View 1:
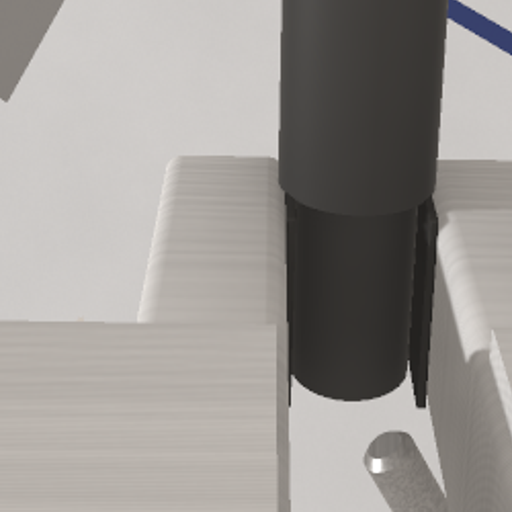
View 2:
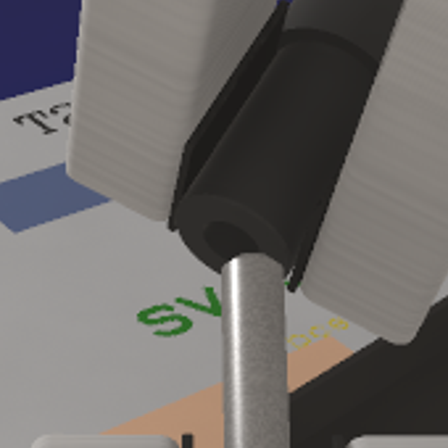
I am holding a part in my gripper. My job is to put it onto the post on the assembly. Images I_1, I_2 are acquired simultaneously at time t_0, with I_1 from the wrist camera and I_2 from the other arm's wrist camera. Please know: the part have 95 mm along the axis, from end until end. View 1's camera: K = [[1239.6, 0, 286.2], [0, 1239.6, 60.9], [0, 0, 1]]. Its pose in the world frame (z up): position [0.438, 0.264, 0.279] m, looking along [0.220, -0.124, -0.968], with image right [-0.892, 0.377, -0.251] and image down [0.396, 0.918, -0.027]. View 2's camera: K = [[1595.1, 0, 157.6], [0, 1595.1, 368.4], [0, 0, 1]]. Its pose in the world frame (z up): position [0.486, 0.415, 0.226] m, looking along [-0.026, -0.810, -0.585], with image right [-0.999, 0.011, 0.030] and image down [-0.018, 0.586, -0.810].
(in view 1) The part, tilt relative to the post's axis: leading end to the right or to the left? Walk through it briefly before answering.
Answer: Leading end at [348, 367]
30 mm back along its center line: [359, 114]
If it were straight, that would be at [220, 145]
The difference has a component of 135.6 px to the right
At about 9.86 px/mm, that's 135.6 / 9.86 = 13.8 mm
Its tail end leans asin(13.8 / 30) = 27° that way, so its leading end points to the left
Answer: Left
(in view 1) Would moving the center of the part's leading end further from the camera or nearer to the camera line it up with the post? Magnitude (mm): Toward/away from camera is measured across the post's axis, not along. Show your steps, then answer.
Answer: View 1: leading end at [348, 367], post at [384, 444]
View 2: leading end at [231, 243], post at [252, 263]
Let g be the gap along the axis, d the offset away from view 1's camera, and s the offset to the right in view 1
s ≈ 0.8 mm
In view 1 it looks 8.9 mm out along the axis: 0.81 g + 0.59 d = 8.9
In view 2 it looks 2.0 mm out along the axis: 0.86 g - 0.47 d - 0.21 s = 2.0
Solving: g = 6.2 mm, d = 6.6 mm
Answer: Nearer, 6.6 mm
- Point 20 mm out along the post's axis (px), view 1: [300, 299]
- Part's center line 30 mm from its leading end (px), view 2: [356, 42]
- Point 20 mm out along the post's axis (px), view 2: [247, 89]
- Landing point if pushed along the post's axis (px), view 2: [232, 298]
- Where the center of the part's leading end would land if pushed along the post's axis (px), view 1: [372, 409]
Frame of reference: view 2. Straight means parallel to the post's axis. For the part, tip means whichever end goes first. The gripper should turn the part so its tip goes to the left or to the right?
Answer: So the tip goes to the right.
